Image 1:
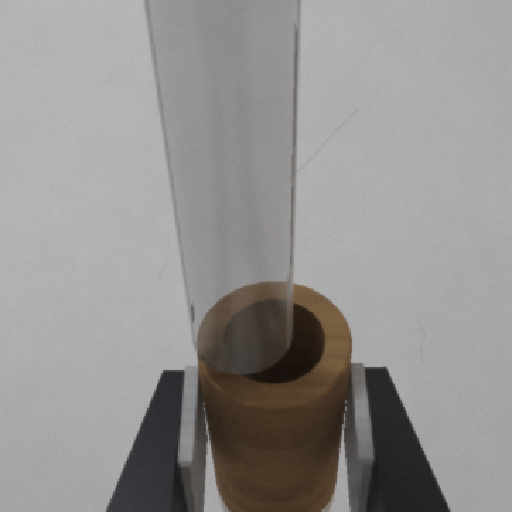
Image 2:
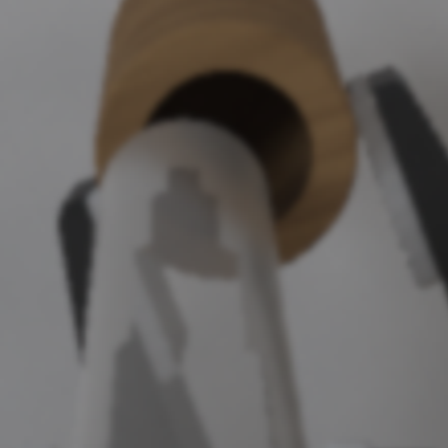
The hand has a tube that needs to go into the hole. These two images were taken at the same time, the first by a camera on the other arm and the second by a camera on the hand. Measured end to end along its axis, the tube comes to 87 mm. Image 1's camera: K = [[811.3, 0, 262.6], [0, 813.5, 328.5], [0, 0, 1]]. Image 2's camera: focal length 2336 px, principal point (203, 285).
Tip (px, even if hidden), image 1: (242, 336)
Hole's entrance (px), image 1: (273, 339)
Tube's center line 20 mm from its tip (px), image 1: (236, 232)
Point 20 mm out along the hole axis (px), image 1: (272, 239)
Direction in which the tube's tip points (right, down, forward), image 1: [0.01, 0.59, 0.81]
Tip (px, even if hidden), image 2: (183, 199)
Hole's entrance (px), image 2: (226, 154)
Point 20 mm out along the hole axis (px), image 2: (231, 224)
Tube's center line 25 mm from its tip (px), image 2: (186, 295)
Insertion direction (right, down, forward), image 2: [-0.01, -0.30, 0.95]
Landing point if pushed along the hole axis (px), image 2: (183, 189)
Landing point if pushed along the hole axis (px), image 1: (242, 349)
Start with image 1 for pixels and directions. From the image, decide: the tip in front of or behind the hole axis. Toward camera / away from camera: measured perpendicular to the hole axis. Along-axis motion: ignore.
In front
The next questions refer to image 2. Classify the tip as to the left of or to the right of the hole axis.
Left
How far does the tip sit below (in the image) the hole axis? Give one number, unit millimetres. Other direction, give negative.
3
